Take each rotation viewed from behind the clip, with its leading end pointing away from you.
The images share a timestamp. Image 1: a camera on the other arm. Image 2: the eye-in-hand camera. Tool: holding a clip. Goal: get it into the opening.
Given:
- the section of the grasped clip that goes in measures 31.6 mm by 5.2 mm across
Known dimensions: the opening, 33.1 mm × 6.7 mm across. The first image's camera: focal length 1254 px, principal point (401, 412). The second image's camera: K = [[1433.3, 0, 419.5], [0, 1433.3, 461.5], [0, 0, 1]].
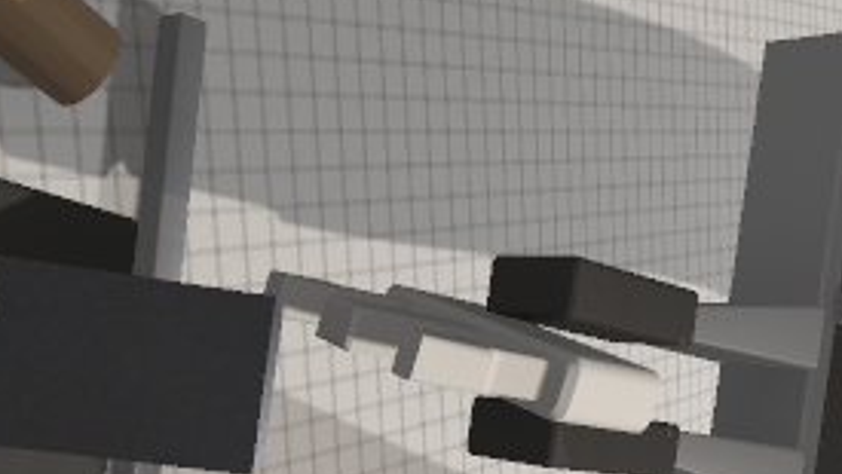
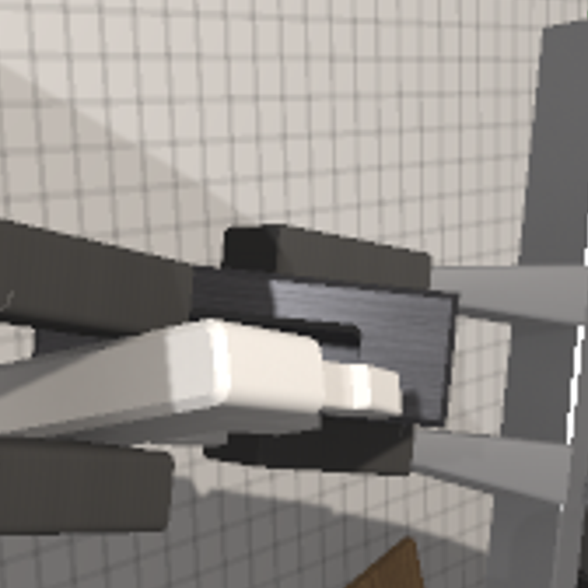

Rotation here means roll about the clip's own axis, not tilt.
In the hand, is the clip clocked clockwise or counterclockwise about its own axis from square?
counterclockwise
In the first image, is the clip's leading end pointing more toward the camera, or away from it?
toward
